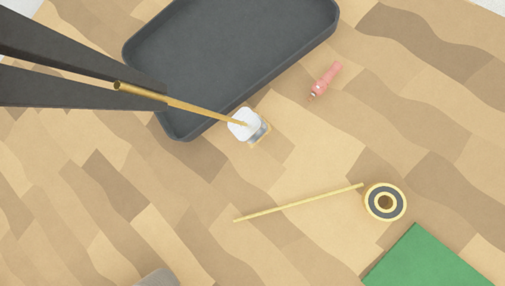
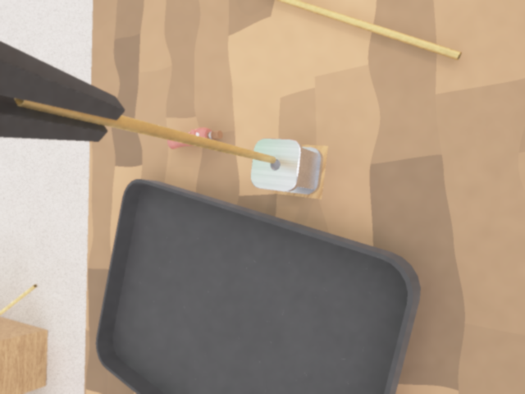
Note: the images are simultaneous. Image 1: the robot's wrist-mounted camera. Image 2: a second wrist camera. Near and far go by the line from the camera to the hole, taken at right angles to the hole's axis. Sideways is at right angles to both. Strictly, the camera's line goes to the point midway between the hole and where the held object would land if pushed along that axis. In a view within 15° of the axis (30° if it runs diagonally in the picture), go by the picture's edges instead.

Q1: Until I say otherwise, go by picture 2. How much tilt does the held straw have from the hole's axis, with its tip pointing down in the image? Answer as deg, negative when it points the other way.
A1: 0
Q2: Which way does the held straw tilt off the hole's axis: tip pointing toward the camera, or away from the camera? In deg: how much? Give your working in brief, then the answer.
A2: If it were straight, the held straw would be seen about 30° from end-on
It's seen about 25° from end-on
Its back end leans 30 - 25 = 5° toward the camera, so its tip points away from the camera
Answer: Away, 5 degrees
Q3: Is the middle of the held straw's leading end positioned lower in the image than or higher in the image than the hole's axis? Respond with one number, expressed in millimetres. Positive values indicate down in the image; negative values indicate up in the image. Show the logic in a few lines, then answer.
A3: Tip at x=272, y=159, hole at x=275, y=164
Gap along the axis ≈ 0.3 mm
Pushed straight in, it lands at x=272, y=159
Its miss has a component of 4.1 px up in the image
Scale that way ≈ 1.79 px/mm
Offset = 4.1 / 1.79 = 2.3 mm
Answer: -2.3
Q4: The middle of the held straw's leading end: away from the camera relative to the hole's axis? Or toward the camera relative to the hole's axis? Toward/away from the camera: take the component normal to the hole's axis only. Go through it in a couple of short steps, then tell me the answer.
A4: Picture 2: tip at x=272, y=159, hole at x=275, y=164
Picture 1: tip at x=245, y=124, hole at x=242, y=124
Let g be the gap along the axis, d the offset away from picture 2's camera, and s the offset downward in picture 2
s ≈ -2.3 mm
In picture 2 it looks 2.1 mm out along the axis: 0.49 g + 0.87 d + 0.01 s = 2.1
In picture 1 it looks -2.8 mm out along the axis: 0.35 g - 0.48 d + 0.81 s = -2.8
Solving: g = 0.4 mm, d = 2.2 mm
Answer: Away
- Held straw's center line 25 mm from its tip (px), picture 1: x=235, y=121
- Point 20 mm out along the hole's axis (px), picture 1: x=235, y=120
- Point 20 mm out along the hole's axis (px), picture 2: x=256, y=160
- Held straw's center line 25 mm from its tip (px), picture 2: x=251, y=154
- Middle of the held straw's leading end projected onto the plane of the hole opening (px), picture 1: x=245, y=124
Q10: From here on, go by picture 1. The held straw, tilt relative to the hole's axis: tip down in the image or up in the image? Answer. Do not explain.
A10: Up
